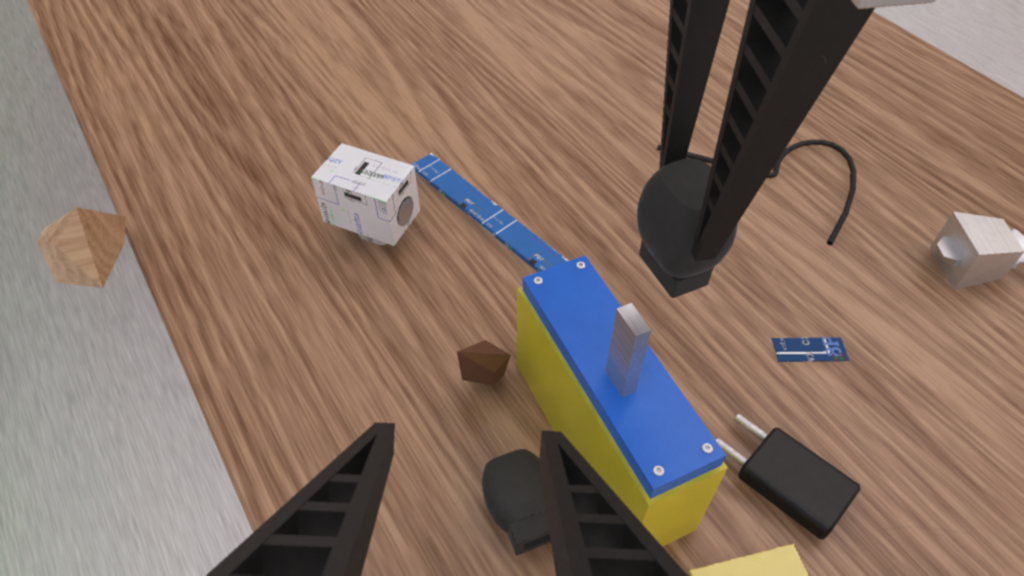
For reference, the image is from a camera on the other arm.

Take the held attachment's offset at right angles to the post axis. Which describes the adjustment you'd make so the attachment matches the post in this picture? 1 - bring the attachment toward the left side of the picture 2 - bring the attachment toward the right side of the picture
1
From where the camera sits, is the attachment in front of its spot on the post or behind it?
behind
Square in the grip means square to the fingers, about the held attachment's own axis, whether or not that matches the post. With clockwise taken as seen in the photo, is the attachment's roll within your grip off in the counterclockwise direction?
Yes
